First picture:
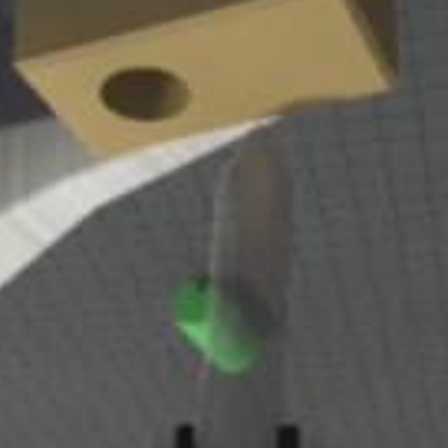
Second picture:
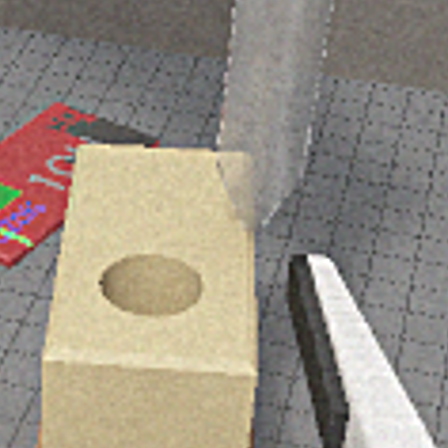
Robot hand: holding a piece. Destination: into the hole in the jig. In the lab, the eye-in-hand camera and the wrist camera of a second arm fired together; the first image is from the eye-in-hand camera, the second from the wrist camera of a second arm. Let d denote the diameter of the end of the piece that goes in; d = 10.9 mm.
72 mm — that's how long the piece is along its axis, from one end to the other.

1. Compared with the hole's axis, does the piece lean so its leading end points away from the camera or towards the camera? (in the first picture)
Towards

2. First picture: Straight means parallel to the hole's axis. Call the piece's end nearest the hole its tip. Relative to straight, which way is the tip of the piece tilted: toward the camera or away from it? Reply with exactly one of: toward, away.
toward

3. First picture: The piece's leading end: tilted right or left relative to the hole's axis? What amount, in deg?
3° right

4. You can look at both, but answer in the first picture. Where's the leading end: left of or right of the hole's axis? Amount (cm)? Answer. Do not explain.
1.6 cm right

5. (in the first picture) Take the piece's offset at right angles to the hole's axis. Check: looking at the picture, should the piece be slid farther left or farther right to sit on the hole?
Farther left

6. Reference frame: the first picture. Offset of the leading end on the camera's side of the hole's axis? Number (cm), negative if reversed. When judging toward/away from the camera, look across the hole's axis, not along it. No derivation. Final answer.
-0.6

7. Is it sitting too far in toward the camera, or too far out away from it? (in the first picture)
Too far out away from it
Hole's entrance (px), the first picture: [145, 95]
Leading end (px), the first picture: [259, 128]
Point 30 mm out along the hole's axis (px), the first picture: [139, 283]
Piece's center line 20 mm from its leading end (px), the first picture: [251, 252]
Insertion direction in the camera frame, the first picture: [0.01, -0.93, 0.37]
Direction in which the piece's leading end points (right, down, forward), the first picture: [0.07, -0.94, 0.32]
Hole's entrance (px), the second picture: [151, 284]
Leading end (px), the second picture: [251, 226]
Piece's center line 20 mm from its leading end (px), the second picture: [269, 97]
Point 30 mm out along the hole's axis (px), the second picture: [164, 69]
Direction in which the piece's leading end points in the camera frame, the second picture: [-0.01, 0.74, 0.67]
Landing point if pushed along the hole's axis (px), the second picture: [250, 232]
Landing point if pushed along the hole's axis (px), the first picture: [259, 122]
